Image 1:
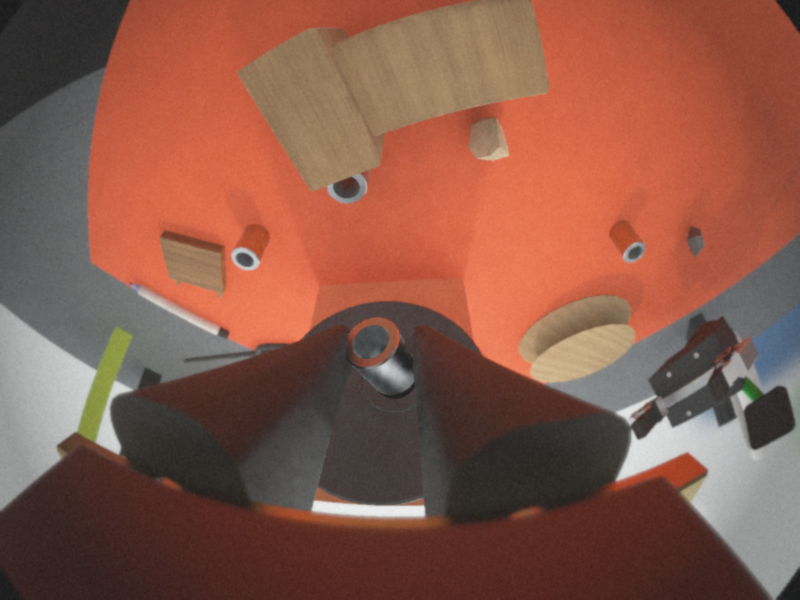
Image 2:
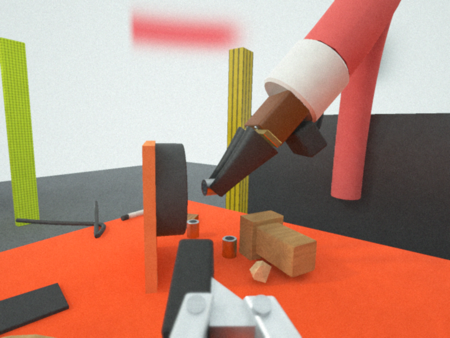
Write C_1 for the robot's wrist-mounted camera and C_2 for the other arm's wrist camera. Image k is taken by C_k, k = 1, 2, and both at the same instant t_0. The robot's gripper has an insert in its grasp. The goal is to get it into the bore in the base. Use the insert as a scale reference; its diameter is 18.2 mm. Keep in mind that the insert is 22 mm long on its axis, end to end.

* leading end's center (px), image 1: [393, 371]
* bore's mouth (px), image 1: [395, 379]
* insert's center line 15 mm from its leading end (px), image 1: [378, 352]
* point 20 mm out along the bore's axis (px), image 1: [390, 358]
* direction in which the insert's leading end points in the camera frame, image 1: [0.30, 0.60, 0.74]
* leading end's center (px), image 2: [204, 187]
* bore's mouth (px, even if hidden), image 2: [184, 193]
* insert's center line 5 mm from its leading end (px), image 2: [208, 187]
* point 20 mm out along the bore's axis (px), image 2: [203, 192]
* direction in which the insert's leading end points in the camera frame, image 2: [-0.89, 0.05, -0.45]
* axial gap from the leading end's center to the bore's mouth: 21 mm
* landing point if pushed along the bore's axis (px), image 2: [185, 188]
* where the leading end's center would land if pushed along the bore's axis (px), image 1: [398, 392]
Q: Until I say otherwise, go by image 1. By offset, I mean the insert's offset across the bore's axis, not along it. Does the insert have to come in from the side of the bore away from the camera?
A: No
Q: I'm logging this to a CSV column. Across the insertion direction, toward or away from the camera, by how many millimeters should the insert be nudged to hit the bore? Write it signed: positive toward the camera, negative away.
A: -6
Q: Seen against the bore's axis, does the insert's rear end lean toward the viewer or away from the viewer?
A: away
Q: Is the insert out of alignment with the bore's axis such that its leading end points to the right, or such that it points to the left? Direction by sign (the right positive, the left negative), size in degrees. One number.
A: 12
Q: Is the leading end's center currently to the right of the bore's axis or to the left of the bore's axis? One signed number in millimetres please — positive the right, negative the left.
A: 0
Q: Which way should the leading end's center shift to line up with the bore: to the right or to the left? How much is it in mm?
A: 0 mm
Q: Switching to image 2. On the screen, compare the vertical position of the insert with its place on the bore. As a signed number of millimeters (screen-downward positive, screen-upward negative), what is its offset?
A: -6 mm
